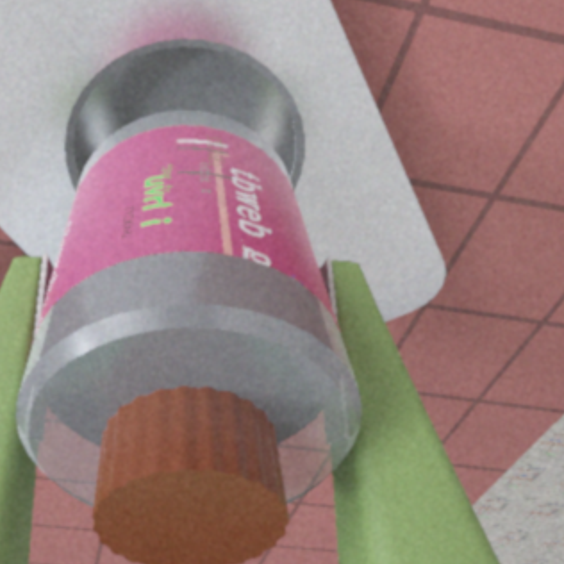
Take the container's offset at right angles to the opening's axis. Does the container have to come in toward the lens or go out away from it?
in
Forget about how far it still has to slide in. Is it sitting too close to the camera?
No
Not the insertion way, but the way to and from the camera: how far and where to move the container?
5.7 mm closer to the camera
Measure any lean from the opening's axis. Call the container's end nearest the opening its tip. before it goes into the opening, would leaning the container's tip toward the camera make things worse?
no
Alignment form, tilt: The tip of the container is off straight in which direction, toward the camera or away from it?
The tip is off straight by 2° away from the camera.
